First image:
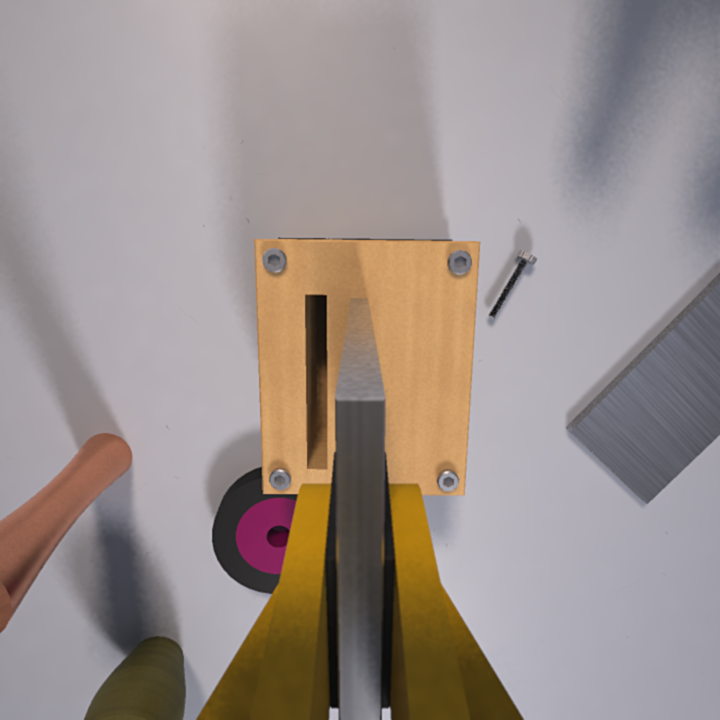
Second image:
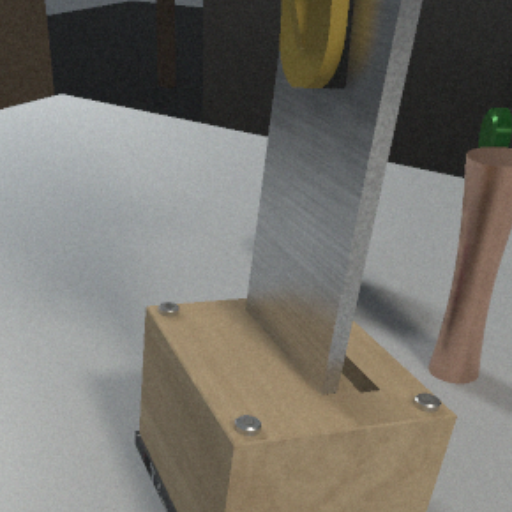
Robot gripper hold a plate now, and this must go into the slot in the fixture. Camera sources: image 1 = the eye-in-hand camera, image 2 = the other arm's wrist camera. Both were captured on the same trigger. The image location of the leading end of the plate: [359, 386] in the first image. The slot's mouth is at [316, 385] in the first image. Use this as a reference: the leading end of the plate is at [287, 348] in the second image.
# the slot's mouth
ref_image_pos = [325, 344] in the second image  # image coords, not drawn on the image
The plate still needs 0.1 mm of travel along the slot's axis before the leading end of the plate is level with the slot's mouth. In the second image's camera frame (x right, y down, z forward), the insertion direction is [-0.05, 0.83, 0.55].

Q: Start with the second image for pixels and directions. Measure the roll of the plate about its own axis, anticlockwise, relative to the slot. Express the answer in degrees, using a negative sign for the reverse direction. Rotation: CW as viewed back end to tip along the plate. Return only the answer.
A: 0.6

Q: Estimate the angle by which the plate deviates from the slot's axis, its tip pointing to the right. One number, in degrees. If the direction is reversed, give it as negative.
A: 0.0

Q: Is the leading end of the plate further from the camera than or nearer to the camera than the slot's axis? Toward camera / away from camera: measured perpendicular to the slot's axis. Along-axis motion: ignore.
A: nearer

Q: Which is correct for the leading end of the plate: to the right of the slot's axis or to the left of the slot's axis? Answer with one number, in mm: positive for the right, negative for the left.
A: -10.4

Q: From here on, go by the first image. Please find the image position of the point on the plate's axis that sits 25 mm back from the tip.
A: [359, 415]

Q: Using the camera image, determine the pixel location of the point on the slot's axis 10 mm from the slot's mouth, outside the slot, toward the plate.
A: [313, 395]

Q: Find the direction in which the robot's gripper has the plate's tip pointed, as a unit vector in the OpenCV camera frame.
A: [0.00, -0.22, 0.98]

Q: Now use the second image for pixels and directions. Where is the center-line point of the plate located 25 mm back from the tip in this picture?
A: [301, 264]

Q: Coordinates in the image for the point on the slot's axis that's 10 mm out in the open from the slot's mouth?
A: [332, 313]

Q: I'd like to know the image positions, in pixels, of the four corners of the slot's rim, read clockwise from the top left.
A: [279, 306], [297, 305], [381, 390], [360, 392]

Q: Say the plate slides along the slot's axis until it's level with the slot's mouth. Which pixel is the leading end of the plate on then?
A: [287, 348]

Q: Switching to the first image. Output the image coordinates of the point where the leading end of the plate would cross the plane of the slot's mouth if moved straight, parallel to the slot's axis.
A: [359, 385]
